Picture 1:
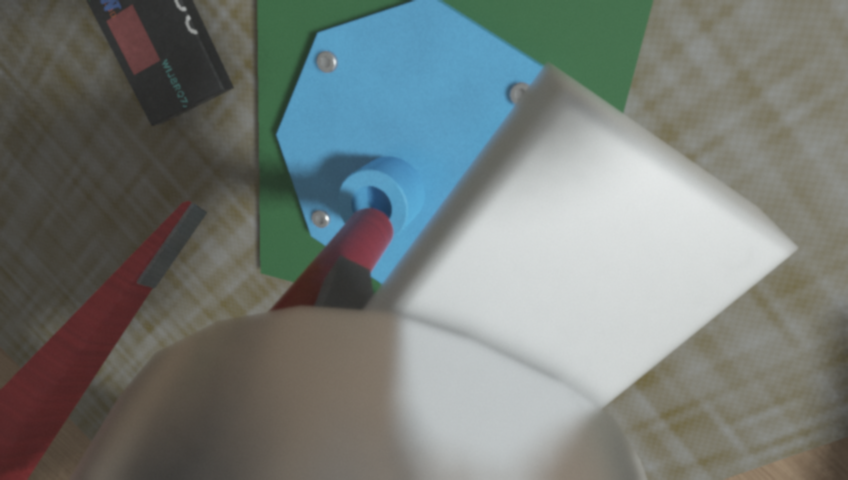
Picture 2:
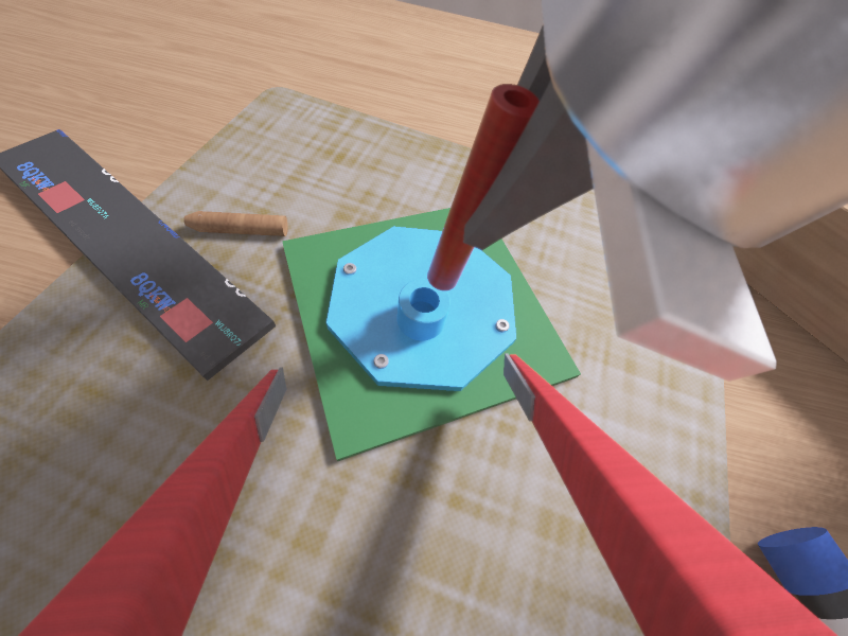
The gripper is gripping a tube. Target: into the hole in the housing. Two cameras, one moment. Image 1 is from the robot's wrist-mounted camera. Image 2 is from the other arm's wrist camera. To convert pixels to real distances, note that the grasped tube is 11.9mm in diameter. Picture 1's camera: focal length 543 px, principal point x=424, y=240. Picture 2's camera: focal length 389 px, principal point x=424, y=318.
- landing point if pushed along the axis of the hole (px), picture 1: x=389, y=212
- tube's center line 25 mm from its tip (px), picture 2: x=460, y=234
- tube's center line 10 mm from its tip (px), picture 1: x=358, y=246
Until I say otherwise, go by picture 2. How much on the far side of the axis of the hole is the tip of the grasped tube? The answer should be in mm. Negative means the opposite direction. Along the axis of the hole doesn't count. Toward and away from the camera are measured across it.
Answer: +2.6
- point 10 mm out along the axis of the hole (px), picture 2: x=427, y=285
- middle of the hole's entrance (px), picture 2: x=424, y=299
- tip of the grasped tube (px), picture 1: x=370, y=229
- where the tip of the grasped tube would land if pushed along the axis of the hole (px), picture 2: x=437, y=297
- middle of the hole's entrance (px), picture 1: x=371, y=207
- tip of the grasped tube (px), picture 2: x=442, y=277
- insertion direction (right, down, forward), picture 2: [-0.10, 0.50, 0.86]
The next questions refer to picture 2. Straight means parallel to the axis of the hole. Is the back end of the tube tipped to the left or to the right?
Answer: right
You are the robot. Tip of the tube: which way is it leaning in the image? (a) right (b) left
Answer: b
